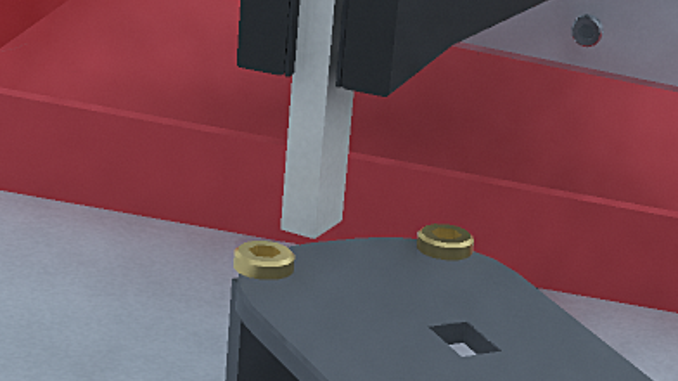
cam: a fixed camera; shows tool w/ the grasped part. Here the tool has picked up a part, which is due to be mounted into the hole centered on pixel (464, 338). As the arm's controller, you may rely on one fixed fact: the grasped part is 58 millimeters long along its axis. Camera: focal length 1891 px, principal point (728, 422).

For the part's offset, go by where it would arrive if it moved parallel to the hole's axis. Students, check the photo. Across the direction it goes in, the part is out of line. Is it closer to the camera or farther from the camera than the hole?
Farther

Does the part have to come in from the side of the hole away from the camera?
Yes

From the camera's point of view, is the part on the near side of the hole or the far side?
The far side.

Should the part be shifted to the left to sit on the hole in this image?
No

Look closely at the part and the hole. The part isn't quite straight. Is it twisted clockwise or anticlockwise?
clockwise

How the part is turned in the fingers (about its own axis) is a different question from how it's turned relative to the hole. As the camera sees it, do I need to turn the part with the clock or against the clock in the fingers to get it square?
against

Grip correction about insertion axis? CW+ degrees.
-10°
